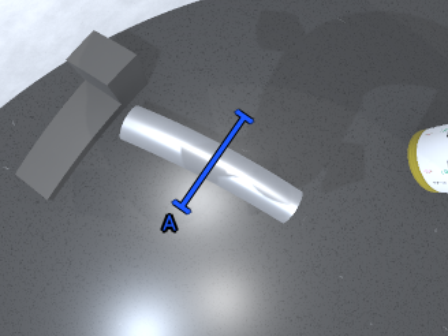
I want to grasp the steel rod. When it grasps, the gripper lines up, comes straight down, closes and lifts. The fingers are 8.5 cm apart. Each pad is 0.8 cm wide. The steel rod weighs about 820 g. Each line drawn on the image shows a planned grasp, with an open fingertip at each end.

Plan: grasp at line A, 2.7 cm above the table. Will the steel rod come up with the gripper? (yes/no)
no
